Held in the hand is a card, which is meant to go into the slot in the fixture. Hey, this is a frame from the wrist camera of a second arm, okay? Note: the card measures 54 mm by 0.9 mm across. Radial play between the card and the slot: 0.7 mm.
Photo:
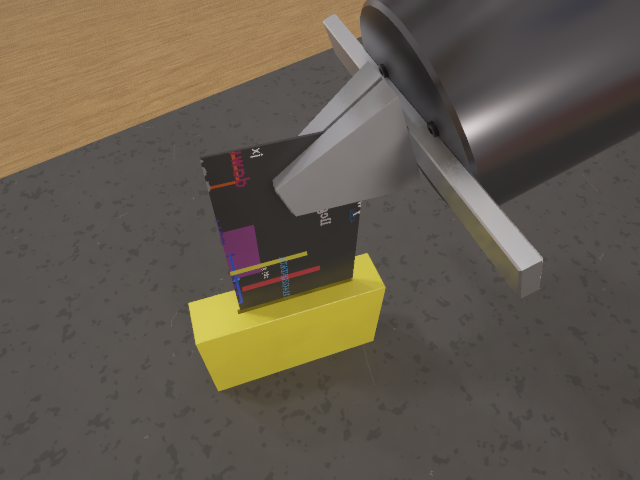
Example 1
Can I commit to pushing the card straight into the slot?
Yes. It's lined up and straight, so guide it straight in.
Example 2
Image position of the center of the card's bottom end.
[297, 292]
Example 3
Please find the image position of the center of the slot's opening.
[296, 294]
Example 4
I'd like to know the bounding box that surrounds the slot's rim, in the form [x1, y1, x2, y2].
[237, 276, 353, 314]
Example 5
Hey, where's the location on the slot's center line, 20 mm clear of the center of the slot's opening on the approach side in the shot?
[295, 269]
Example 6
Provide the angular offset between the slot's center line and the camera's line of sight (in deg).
32 deg
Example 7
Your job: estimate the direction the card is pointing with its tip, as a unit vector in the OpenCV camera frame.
[0.00, 0.64, 0.77]
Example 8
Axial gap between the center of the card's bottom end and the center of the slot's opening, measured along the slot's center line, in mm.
1.0 mm
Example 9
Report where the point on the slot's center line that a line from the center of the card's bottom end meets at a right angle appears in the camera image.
[296, 293]
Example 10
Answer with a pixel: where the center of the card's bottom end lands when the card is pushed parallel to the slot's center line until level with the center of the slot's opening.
[297, 294]
